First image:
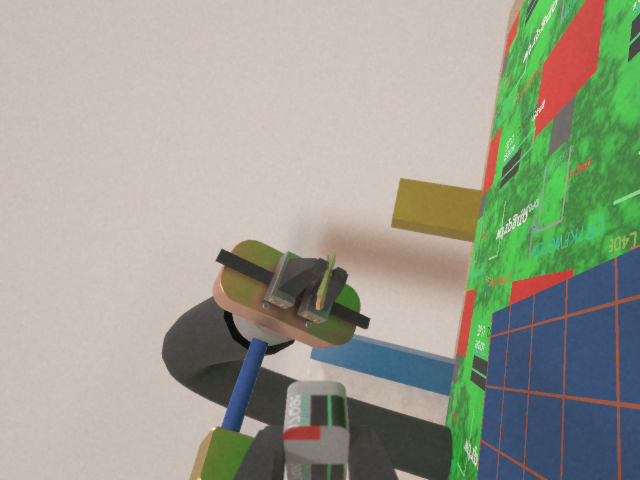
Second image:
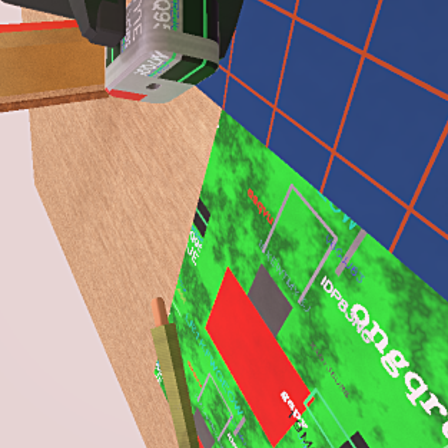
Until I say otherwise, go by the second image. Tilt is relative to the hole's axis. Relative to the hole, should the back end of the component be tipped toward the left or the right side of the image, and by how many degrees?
Toward the left side, 12 degrees
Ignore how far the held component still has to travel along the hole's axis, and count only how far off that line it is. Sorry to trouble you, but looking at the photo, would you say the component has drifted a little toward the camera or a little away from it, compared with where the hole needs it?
toward
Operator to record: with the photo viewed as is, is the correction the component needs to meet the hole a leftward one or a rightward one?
Leftward
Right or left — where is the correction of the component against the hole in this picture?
Left
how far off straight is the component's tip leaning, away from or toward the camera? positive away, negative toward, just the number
+9°
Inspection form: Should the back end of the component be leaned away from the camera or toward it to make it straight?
The back end should be leaned 9° away from the camera.
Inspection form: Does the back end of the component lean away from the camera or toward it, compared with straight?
The back end leans 9° toward the camera.
